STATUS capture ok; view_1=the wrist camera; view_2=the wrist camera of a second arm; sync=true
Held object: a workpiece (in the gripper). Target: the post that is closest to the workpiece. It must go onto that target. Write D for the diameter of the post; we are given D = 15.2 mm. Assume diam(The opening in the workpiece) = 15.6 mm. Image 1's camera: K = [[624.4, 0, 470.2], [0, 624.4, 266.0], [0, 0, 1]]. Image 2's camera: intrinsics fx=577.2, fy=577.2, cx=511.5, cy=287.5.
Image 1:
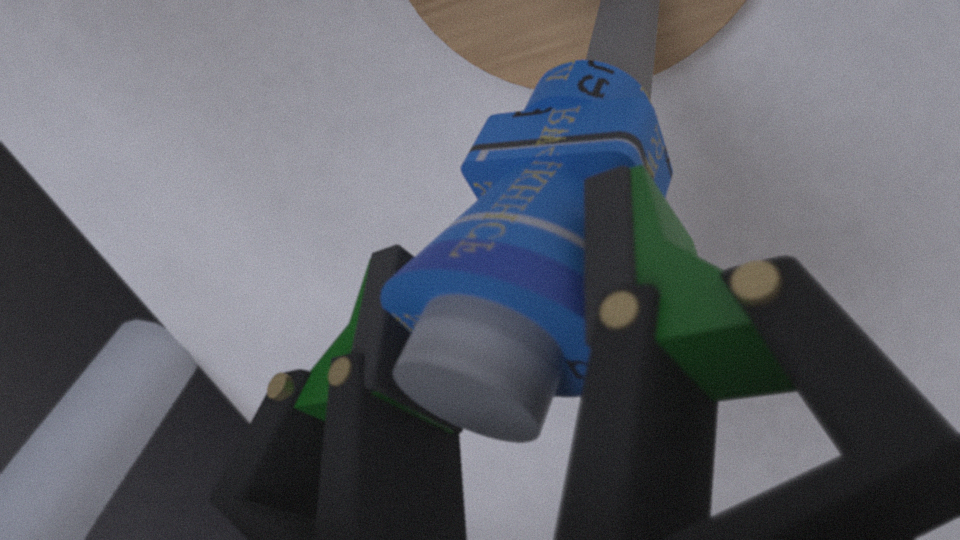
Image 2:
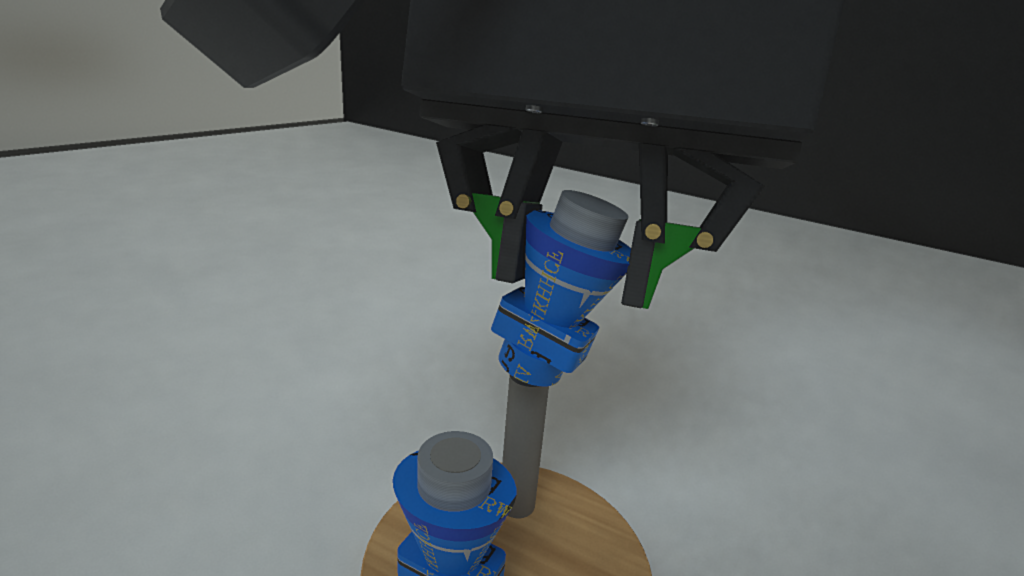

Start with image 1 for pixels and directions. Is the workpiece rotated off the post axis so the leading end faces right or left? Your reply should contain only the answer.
Right
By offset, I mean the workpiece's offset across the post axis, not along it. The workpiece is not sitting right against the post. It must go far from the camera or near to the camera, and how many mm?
Far from the camera, by 3.9 mm.
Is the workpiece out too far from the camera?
No
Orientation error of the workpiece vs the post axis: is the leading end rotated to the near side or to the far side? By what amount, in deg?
Near side, 12°
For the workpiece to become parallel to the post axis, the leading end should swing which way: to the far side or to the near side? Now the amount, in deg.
Far side, 12°
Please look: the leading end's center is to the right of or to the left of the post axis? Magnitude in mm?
Left, 3.6 mm
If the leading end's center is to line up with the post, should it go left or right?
Right
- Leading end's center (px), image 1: x=592, y=111
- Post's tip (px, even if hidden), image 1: x=610, y=112
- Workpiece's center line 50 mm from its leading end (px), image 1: x=498, y=326
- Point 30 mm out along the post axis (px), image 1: x=595, y=204
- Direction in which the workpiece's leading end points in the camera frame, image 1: [0.38, -0.78, 0.49]
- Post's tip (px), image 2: x=529, y=375
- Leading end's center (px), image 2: x=529, y=366
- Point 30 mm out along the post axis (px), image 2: x=537, y=303
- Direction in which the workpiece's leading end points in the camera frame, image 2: [-0.32, 0.87, 0.39]
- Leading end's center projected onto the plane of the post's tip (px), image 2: x=527, y=383
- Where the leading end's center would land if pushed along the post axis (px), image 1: x=596, y=92
